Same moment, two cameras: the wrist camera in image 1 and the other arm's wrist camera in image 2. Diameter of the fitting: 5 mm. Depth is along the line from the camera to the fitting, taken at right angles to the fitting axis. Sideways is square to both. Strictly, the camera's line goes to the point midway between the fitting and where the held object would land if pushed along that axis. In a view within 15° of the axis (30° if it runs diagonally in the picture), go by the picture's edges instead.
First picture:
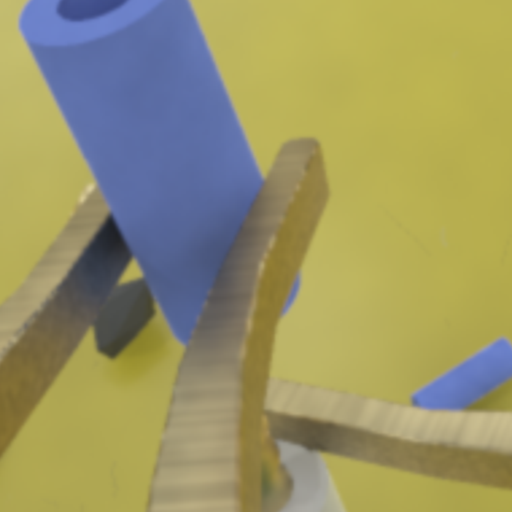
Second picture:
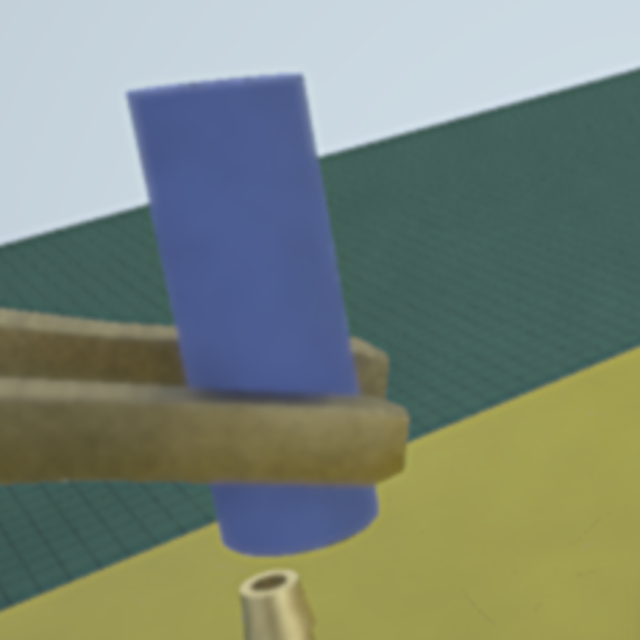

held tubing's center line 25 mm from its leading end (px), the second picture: [229, 152]
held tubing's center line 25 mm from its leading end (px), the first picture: [121, 45]

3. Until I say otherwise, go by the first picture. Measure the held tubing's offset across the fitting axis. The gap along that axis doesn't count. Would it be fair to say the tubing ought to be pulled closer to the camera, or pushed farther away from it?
pulled

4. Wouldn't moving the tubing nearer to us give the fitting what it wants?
Yes

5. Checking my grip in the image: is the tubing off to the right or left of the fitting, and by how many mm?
Right, 4.1 mm
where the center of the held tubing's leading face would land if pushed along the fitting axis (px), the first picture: [253, 337]
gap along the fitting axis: 4.8 mm
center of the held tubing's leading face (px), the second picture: [302, 526]
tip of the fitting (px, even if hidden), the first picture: [209, 375]
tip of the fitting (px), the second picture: [269, 583]
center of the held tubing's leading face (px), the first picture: [236, 297]
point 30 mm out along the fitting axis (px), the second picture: [163, 154]
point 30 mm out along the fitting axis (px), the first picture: [72, 85]

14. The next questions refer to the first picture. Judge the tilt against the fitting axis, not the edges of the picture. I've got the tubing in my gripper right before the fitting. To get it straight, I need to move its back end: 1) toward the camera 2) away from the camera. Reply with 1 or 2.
1

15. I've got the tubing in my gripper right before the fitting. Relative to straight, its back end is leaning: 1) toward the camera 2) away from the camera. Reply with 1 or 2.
2
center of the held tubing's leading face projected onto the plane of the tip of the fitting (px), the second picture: [316, 589]

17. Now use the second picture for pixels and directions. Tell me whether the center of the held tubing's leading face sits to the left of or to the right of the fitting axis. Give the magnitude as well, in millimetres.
right, 3.0 mm

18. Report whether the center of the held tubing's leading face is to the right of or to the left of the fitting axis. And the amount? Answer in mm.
right, 3.0 mm

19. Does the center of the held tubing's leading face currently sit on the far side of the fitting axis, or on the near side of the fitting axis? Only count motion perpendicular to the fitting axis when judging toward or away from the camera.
near side

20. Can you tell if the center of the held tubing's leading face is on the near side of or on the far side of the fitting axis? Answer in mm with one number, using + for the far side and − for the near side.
-3.0
